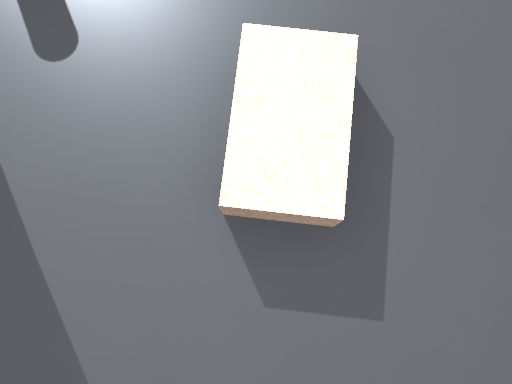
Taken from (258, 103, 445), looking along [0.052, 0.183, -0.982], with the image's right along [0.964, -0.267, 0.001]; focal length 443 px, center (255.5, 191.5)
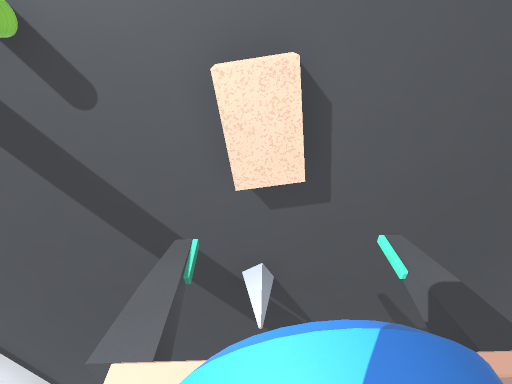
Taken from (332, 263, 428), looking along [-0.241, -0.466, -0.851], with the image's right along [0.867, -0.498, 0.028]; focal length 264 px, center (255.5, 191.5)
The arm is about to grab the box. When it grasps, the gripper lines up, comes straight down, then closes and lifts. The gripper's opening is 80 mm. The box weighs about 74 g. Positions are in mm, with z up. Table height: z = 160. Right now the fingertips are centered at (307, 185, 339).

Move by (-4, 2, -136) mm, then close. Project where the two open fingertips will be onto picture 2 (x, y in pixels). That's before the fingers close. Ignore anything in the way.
(218, 136) and (308, 135)

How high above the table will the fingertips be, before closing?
43 mm

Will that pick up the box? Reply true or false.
false
